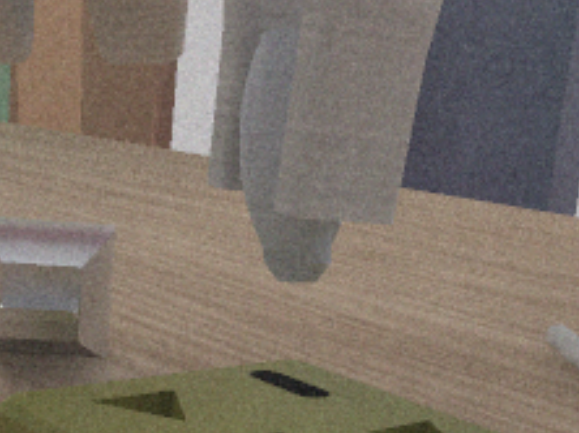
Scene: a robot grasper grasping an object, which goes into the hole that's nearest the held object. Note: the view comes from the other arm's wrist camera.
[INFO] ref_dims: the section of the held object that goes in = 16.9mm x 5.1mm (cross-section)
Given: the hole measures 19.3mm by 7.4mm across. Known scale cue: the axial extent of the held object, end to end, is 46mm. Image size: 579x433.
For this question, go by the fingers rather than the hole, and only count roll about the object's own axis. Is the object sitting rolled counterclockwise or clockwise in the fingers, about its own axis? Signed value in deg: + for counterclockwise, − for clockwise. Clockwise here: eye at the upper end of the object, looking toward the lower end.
14

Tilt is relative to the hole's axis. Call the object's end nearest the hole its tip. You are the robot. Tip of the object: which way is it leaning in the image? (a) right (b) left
a

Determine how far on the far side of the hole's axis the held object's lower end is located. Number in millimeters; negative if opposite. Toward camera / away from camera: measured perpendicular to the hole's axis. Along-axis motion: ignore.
0.5

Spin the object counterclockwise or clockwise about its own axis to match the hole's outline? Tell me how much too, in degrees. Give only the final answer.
Counterclockwise, 3 deg

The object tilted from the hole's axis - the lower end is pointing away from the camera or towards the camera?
Towards

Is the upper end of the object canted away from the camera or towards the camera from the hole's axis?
Away
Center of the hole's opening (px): (288, 383)
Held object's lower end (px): (296, 282)
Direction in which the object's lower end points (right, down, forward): [0.01, 1.00, 0.09]
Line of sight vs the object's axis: 87 deg
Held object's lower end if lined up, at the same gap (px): (299, 282)
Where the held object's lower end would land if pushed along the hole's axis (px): (286, 382)
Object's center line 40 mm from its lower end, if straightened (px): (319, 63)
